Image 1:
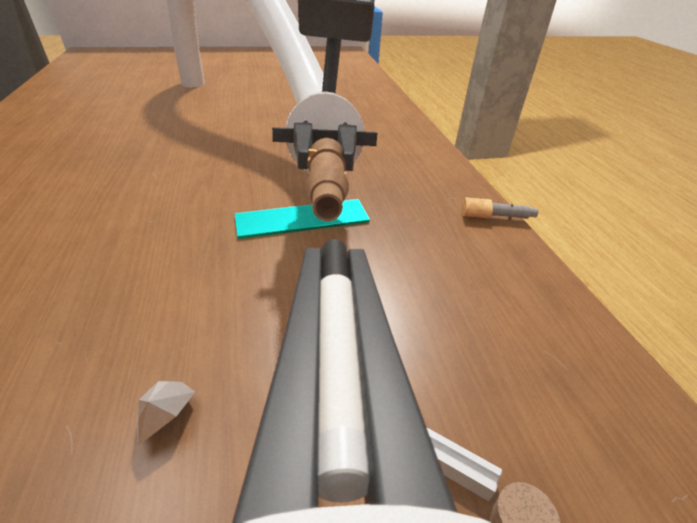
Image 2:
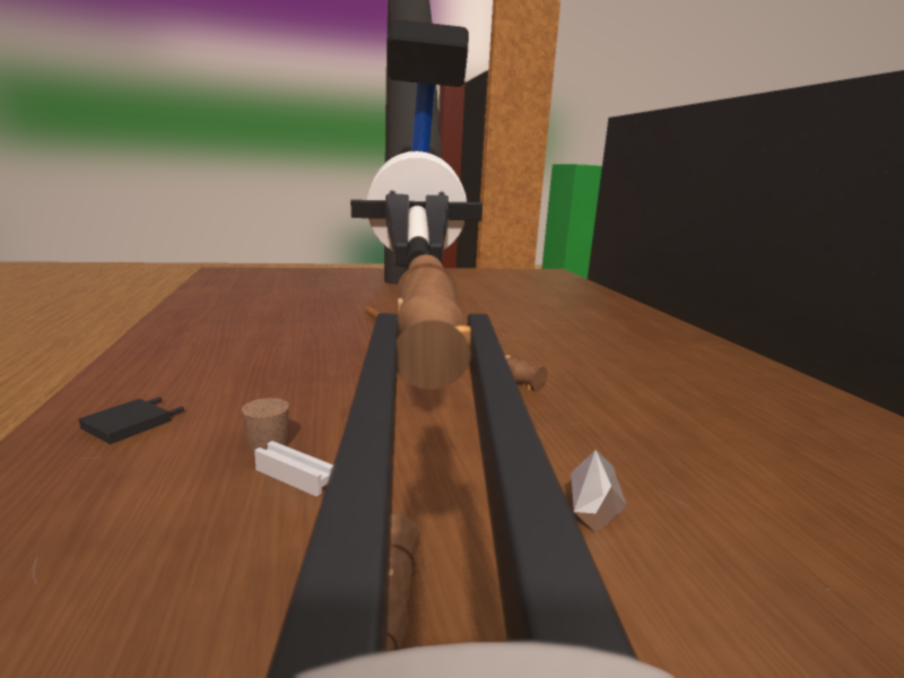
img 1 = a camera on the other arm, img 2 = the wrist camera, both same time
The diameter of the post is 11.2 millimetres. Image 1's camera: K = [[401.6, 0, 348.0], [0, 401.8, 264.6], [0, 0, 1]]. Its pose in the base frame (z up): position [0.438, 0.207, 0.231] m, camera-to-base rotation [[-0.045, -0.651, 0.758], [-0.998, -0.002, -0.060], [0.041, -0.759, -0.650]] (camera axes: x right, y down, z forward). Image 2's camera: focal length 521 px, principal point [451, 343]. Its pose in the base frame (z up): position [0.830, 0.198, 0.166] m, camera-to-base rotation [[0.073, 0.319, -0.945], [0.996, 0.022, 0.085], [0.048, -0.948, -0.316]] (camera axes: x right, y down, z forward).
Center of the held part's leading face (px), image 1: [327, 207]
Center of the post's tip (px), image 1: [334, 250]
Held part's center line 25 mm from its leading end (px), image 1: [327, 188]
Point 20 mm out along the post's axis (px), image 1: [333, 228]
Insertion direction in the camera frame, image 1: [0.05, 0.55, -0.83]
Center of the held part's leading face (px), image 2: [425, 271]
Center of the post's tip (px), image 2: [418, 261]
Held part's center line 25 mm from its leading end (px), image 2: [427, 291]
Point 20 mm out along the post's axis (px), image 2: [419, 274]
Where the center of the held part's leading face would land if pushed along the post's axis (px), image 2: [424, 251]
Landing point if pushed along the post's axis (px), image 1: [328, 240]

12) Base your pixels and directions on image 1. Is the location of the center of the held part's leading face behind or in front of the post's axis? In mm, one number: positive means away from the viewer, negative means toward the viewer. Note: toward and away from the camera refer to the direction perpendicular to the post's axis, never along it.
-5

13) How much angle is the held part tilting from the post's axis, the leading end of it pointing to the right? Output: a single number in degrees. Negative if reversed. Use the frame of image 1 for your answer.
0

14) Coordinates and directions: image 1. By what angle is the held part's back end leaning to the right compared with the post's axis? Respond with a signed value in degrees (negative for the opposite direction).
0
